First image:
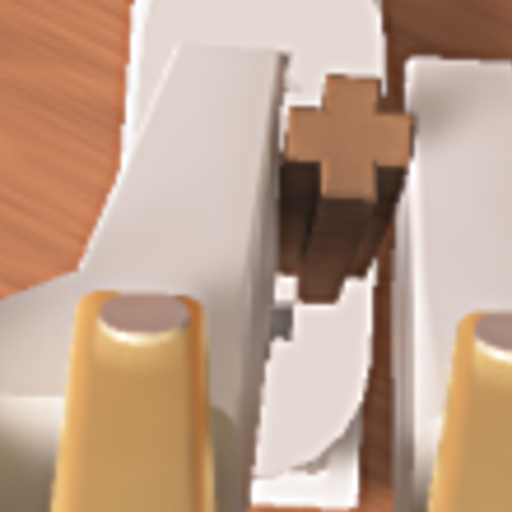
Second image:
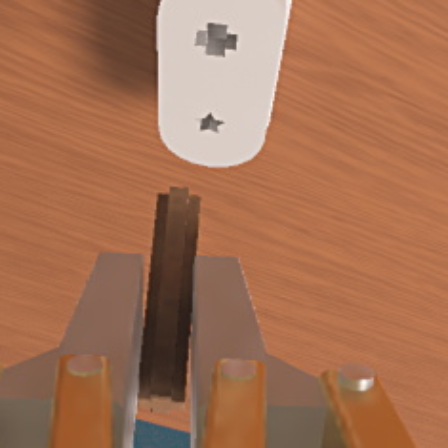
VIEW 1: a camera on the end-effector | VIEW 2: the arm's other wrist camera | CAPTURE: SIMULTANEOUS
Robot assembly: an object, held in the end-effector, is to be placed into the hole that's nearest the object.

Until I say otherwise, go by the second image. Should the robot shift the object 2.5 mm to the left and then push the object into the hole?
Not yet. That move goes the wrong way. Swing the object's tail end 3.1 degrees to the left, pivoting on its tip. Move the object 2.5 mm to the right. Then slide it straight in.
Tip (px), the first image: (317, 257)
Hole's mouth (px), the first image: (254, 318)
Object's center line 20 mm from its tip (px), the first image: (331, 209)
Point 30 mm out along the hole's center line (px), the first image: (277, 274)
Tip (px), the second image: (179, 198)
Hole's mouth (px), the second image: (215, 40)
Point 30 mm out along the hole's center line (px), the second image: (199, 147)
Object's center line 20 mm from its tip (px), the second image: (171, 288)
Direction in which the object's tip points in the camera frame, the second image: [0.07, -0.91, 0.41]
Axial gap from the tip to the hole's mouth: 43.6 mm
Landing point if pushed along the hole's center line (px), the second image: (204, 36)
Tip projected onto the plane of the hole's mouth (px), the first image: (276, 324)
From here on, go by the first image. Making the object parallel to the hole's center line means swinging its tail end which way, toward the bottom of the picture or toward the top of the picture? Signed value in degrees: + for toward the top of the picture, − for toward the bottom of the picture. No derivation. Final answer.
-0.9
